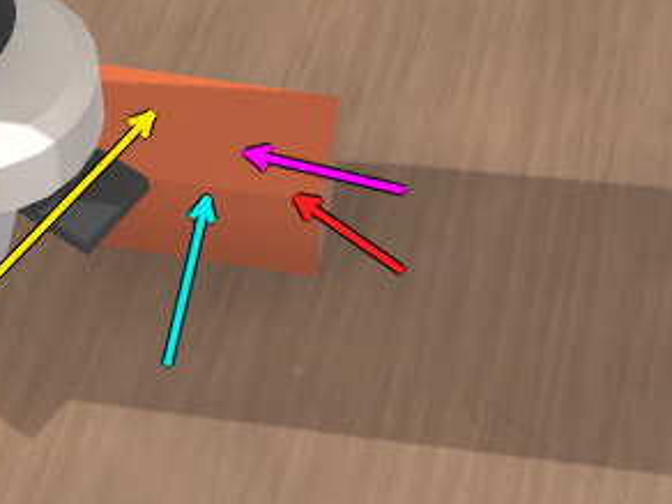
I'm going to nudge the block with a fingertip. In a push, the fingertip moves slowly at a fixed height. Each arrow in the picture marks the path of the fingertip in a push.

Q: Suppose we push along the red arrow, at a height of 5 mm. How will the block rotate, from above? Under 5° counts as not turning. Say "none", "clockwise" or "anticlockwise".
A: anticlockwise
